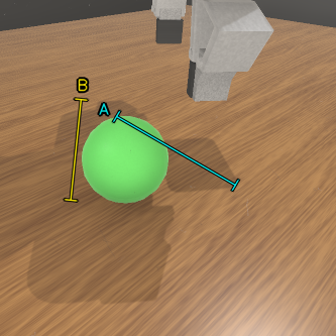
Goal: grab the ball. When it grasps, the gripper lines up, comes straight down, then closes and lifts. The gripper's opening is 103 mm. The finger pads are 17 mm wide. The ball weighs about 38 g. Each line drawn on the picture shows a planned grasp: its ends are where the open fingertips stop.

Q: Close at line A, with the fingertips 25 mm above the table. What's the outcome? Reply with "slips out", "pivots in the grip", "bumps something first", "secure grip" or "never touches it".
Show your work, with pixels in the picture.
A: Open fingertips: [116, 116] and [235, 185]
Way in: clear.
The fingers overlap it by 12 mm from their tips.
They meet a corner or a slope.
That's too steep for friction to hold.
Answer: slips out
